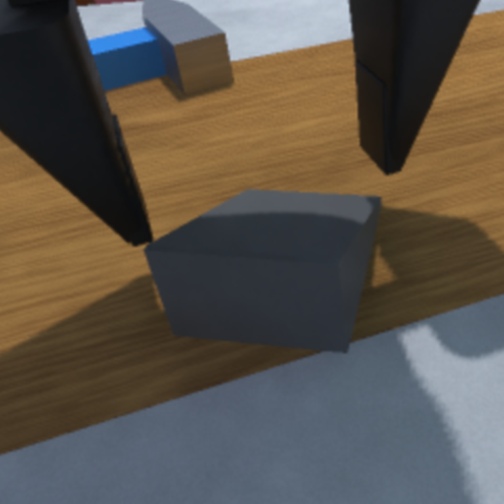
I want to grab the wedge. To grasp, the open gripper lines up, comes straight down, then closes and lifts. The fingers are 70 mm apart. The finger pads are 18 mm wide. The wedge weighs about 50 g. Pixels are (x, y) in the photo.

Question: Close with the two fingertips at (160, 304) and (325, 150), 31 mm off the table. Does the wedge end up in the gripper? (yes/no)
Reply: no
